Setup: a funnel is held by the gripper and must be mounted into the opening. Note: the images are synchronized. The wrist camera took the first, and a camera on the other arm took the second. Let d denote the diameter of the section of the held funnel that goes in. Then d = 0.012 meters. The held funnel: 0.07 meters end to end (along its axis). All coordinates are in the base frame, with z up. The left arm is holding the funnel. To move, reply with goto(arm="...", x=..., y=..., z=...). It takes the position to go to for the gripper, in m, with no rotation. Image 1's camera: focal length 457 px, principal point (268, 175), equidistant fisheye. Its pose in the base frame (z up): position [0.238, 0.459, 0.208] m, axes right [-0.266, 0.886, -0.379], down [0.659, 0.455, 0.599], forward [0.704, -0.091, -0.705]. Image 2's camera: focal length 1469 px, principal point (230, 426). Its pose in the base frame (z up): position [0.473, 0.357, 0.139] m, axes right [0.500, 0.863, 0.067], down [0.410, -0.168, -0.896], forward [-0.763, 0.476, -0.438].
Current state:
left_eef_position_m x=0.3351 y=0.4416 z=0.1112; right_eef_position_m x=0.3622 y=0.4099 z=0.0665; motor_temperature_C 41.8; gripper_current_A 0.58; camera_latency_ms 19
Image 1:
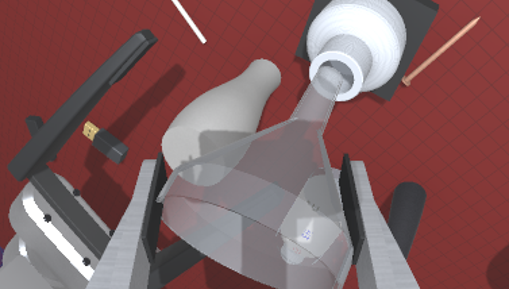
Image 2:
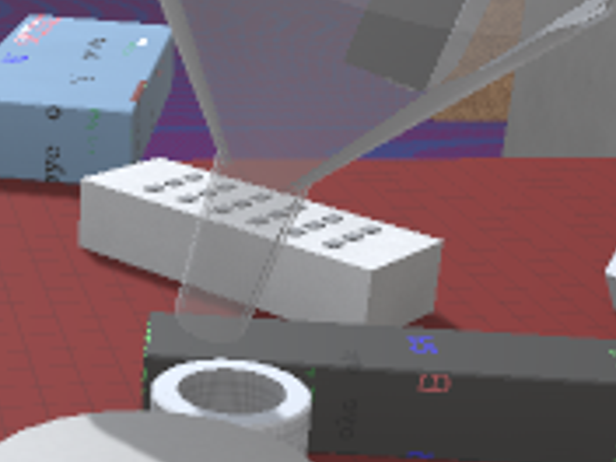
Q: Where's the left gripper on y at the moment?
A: 0.4416 m
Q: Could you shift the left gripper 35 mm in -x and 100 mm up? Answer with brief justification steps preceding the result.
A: Now at x=0.3351 y=0.4416 z=0.1112
Move by x=-0.0350 y=0.0000 z=0.1000
x: 0.3351 - 0.0350 = 0.3001
y: 0.4416 + 0.0000 = 0.4416
z: 0.1112 + 0.1000 = 0.2112
=> goto(arm="left", x=0.3001, y=0.4416, z=0.2112)
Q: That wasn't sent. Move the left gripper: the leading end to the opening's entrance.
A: goto(arm="left", x=0.3396, y=0.4429, z=0.1026)
